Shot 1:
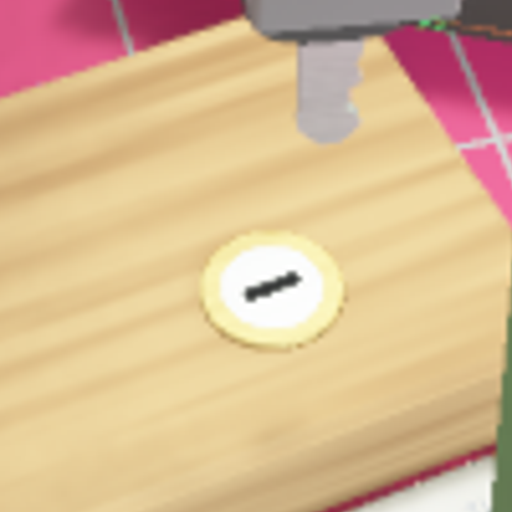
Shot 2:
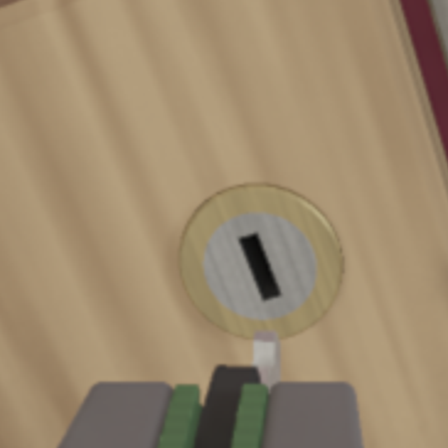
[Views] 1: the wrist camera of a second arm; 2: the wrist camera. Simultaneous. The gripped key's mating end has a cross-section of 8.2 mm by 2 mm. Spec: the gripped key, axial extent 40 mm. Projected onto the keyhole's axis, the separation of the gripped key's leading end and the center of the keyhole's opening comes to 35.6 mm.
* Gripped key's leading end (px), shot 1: (328, 138)
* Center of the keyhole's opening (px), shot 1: (271, 286)
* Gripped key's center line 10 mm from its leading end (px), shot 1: (331, 82)
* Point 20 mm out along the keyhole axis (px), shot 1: (275, 195)
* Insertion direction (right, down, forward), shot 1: [0.00, 0.56, 0.83]
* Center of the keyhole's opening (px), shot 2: (260, 267)
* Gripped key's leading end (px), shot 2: (270, 352)
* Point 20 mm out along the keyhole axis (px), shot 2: (244, 336)
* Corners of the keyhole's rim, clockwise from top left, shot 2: (237, 238), (257, 231), (282, 295), (262, 301)
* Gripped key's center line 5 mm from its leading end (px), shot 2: (265, 376)
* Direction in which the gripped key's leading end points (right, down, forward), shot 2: [0.04, -0.57, 0.82]
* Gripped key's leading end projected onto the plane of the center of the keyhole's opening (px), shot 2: (293, 223)
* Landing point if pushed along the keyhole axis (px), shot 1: (316, 307)

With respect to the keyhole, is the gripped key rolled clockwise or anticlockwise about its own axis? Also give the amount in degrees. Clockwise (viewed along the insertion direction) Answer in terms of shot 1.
18° clockwise

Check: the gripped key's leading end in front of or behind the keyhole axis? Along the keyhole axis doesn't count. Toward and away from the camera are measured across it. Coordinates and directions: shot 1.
In front

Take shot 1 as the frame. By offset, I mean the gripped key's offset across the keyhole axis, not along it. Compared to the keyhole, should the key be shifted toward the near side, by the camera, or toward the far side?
Toward the far side, 3 mm.

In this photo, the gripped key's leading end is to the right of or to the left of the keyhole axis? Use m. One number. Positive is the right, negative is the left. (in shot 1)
+0.006

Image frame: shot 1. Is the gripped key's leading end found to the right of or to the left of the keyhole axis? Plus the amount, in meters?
0.006 m right

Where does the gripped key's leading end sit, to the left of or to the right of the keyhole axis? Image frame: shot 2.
Right

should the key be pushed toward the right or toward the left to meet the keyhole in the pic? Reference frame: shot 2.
toward the left
